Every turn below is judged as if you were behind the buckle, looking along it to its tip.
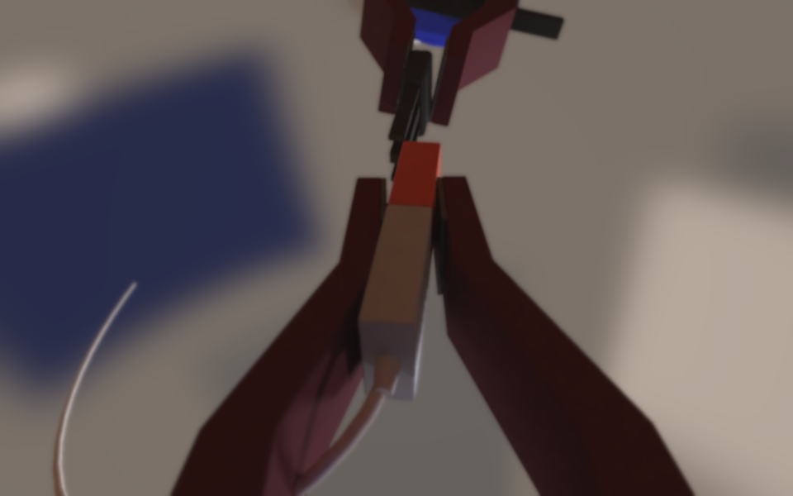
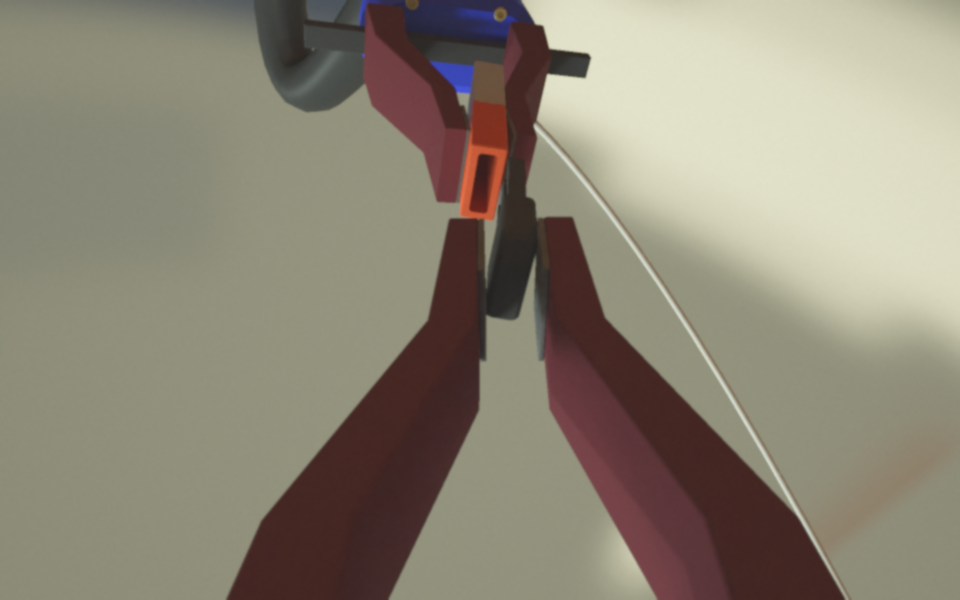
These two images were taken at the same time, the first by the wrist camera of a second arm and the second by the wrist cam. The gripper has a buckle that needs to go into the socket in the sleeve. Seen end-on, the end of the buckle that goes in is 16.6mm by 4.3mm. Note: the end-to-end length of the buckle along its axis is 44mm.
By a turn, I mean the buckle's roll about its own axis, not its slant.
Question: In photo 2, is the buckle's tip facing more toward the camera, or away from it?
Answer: away
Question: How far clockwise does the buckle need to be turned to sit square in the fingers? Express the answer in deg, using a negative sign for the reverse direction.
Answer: -11
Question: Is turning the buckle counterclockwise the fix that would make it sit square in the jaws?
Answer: yes
